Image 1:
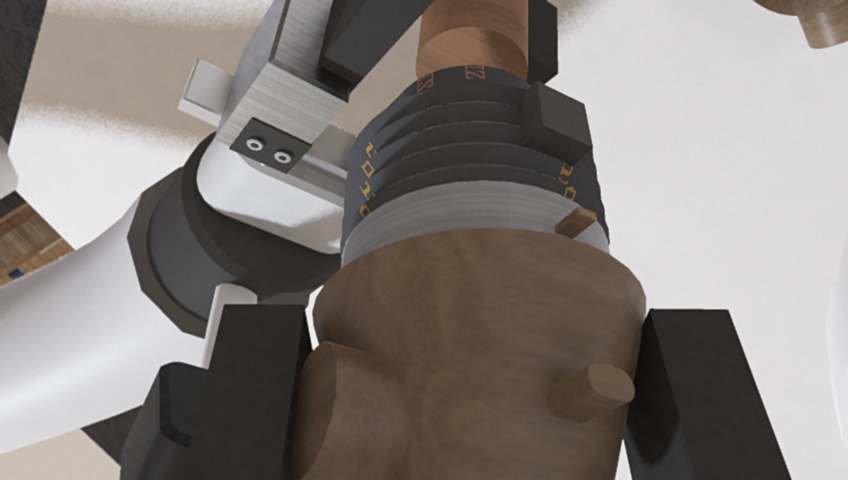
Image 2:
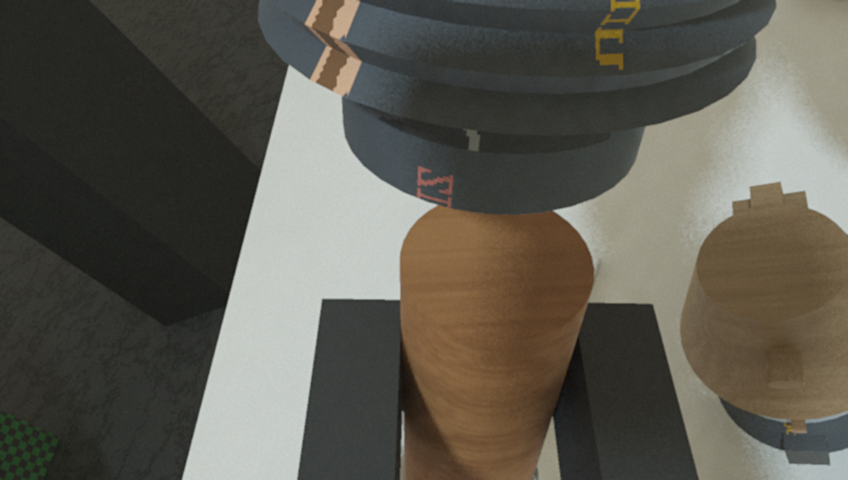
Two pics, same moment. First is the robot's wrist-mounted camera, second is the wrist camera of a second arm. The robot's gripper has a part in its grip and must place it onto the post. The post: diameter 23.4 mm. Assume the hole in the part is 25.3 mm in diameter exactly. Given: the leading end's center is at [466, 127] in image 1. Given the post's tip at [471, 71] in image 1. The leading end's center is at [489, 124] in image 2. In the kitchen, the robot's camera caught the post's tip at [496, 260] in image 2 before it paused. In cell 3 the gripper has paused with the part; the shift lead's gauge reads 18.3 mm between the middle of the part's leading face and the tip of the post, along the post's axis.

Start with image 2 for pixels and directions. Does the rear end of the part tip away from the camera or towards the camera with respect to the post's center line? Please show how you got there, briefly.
If it were straight, the part would be seen about 53° from end-on
It's seen about 59° from end-on
Its rear end leans 59 - 53 = 6° away from the camera, so its leading end points towards the camera
Answer: away

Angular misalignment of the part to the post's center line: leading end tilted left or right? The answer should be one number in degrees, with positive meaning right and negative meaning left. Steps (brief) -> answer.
Leading end at [489, 124]
10 mm back along its center line: [500, 31]
If it were straight, that would be at [498, 37]
The difference has a component of 1.1 px right
At about 10.81 px/mm, that's 1.1 / 10.81 = 0.1 mm
Its rear end leans asin(0.1 / 10) = 1° that way, so its leading end points left
Answer: -1

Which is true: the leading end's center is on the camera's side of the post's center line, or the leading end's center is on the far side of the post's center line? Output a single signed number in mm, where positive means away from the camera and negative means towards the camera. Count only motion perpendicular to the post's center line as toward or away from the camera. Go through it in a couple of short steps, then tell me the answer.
Image 2: leading end at [489, 124], post at [496, 260]
Image 1: leading end at [466, 127], post at [471, 71]
Let g be the gap along the axis, d the offset away from image 2's camera, and s the offset to the right in image 2
s ≈ -2.5 mm
In image 2 it looks 13.8 mm out along the axis: 0.66 g + 0.75 d + 0.02 s = 13.8
In image 1 it looks 10.2 mm out along the axis: 0.69 g - 0.52 d + 0.5 s = 10.2
Solving: g = 18.3 mm, d = 2.3 mm
Answer: 2.3
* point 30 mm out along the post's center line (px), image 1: [464, 187]
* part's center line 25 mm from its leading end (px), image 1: [472, 232]
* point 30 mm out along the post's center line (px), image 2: [526, 36]
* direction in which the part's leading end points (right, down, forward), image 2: [-0.04, 0.75, 0.66]
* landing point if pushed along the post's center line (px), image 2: [477, 243]
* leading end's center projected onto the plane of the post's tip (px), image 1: [471, 58]
